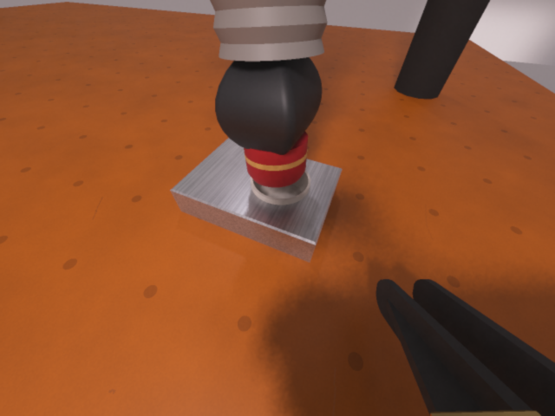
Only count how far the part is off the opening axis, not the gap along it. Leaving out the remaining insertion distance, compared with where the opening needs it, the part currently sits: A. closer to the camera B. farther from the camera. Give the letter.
A
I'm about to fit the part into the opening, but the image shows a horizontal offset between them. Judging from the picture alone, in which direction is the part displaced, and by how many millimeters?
Left, 2.3 mm.
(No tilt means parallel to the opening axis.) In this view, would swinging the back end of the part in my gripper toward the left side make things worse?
Yes
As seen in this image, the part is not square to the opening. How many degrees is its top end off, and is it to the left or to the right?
4 degrees, to the left
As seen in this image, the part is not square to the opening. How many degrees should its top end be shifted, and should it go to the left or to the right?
4 degrees, to the right
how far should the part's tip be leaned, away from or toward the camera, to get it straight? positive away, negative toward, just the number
+7°
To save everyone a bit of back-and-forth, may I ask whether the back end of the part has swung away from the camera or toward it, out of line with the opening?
Away
